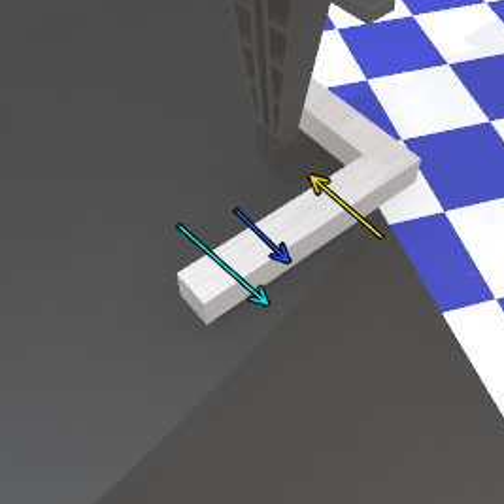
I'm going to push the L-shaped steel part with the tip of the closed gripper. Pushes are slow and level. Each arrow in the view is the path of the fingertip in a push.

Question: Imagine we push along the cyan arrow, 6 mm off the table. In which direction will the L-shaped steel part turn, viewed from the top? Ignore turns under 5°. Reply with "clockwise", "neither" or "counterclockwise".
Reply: counterclockwise
